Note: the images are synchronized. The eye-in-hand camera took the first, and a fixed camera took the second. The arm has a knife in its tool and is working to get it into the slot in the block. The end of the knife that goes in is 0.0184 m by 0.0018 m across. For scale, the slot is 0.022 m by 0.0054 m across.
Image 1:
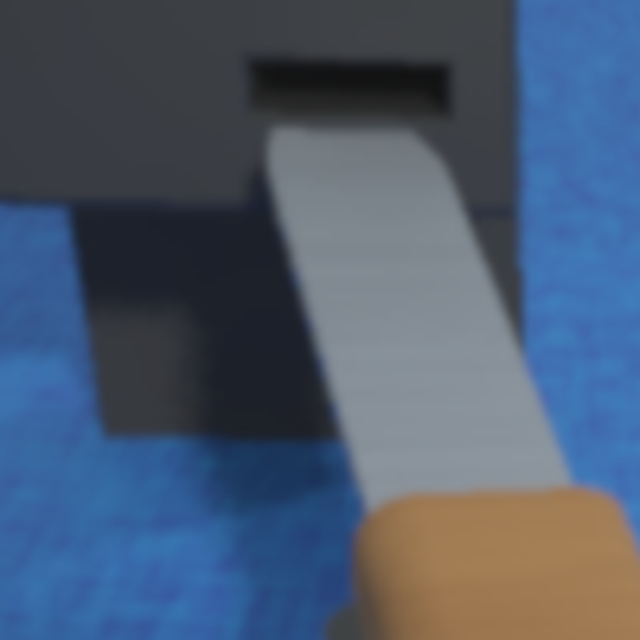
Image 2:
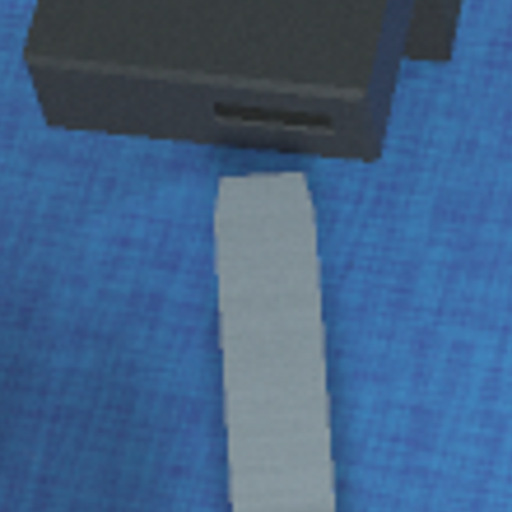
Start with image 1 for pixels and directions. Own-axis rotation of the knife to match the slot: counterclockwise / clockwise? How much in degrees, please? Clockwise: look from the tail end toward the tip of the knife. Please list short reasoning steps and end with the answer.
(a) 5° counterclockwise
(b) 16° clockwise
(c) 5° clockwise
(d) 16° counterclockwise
Across its tip, its midline runs from [272, 132] to [414, 136]
Matched to the slot, that would run from [272, 139] to [414, 130]
So it's rolled about 5° clockwise
Answer: a
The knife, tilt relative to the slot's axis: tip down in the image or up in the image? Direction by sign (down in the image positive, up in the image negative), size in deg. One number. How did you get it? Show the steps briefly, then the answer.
Tip at [343, 134]
50 mm back along its center line: [440, 412]
If it were straight, that would be at [299, 273]
The difference has a component of 154.6 px down in the image
At about 11.54 px/mm, that's 154.6 / 11.54 = 13.4 mm
Its tail end leans asin(13.4 / 50) = 16° that way, so its tip points up in the image
Answer: -16
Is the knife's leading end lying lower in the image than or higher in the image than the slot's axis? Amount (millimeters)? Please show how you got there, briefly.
Tip at [343, 134], slot at [349, 90]
Gap along the axis ≈ 11.2 mm
Pushed straight in, it lands at [351, 111]
Its miss has a component of 21.3 px down in the image
Scale that way ≈ 9.76 px/mm
Offset = 21.3 / 9.76 = 2.2 mm
Answer: 2.2 mm lower
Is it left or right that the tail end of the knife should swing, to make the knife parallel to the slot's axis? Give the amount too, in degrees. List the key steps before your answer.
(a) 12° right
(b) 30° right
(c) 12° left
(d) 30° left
Tip at [343, 134]
50 mm back along its center line: [440, 412]
If it were straight, that would be at [299, 273]
The difference has a component of 121.8 px right
At about 11.57 px/mm, that's 121.8 / 11.57 = 10.5 mm
Its tail end leans asin(10.5 / 50) = 12° that way, so its tip points left
Answer: c
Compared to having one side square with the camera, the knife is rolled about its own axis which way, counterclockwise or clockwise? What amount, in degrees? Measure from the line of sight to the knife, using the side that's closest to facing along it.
20° clockwise
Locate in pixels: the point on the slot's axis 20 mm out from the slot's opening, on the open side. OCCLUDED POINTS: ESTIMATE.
[334, 132]
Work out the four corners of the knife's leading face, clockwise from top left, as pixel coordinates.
[272, 128], [414, 132], [413, 140], [272, 137]
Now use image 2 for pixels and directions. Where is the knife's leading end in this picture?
[261, 175]
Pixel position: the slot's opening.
[271, 118]
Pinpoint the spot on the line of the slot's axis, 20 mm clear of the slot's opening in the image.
[250, 209]
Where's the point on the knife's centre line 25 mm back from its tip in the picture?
[270, 305]
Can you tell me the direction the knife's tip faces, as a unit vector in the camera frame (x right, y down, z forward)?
[-0.10, -0.96, 0.28]
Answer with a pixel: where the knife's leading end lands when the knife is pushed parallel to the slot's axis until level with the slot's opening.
[273, 124]
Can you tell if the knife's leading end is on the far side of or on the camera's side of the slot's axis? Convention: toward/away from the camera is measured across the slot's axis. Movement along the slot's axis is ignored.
Far side
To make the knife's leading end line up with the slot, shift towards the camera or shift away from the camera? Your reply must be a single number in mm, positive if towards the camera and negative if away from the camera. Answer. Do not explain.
2.1
